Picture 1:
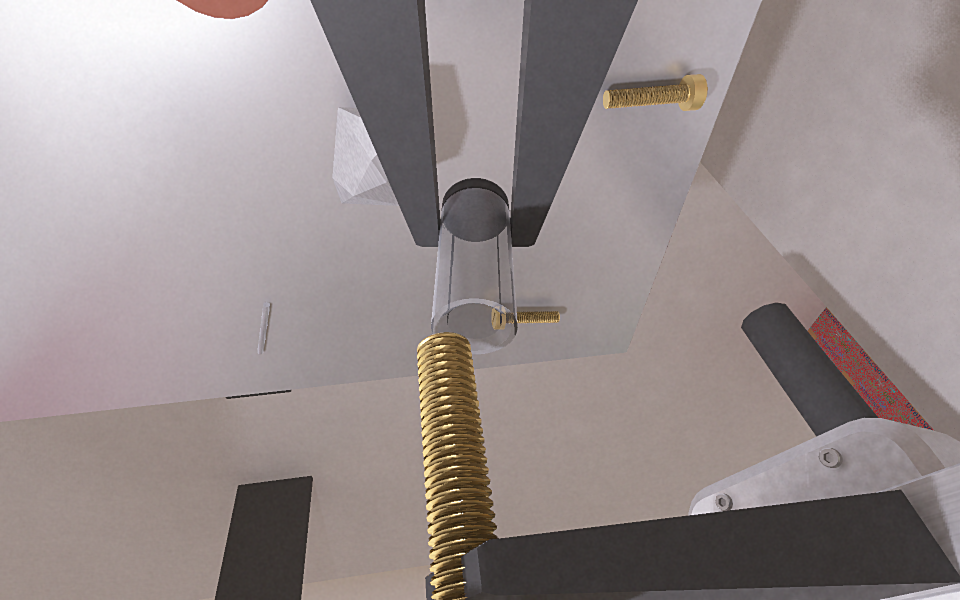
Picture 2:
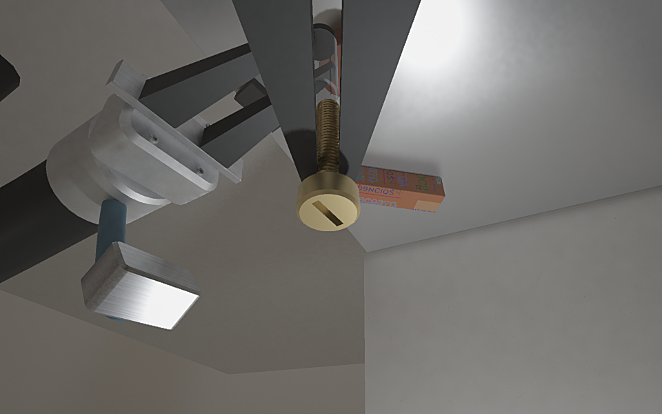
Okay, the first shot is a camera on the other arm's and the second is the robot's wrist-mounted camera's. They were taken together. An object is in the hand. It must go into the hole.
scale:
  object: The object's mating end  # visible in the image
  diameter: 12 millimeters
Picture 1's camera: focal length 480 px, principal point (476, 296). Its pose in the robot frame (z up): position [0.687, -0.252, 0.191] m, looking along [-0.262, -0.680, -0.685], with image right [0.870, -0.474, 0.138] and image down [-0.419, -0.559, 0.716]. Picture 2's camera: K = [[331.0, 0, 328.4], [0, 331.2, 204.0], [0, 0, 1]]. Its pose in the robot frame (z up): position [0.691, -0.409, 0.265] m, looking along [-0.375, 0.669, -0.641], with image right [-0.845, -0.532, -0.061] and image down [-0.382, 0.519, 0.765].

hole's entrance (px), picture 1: (474, 328)
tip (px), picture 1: (443, 347)
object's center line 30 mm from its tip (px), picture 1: (457, 486)
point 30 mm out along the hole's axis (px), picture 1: (473, 457)
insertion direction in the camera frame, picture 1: [0.00, -0.72, 0.69]
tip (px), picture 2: (328, 109)
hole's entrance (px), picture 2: (318, 95)
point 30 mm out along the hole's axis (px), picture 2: (317, 141)
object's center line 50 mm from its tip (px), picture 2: (328, 182)
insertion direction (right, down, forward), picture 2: [-0.01, -0.84, 0.54]
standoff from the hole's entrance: 4.1 mm
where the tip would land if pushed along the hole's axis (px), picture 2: (328, 103)
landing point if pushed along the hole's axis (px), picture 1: (444, 332)

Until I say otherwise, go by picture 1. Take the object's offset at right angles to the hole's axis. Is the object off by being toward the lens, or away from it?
Away from the lens, 1.8 mm.

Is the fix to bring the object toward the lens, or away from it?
Toward the lens, 1.8 mm.

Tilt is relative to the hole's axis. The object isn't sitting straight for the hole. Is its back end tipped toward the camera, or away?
Away

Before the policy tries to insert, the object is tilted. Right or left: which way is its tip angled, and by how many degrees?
Left, 8 degrees

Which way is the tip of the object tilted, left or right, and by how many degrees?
Left, 8 degrees

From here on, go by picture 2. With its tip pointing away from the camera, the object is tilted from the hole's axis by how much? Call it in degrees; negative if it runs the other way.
9

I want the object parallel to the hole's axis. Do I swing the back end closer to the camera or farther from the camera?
farther
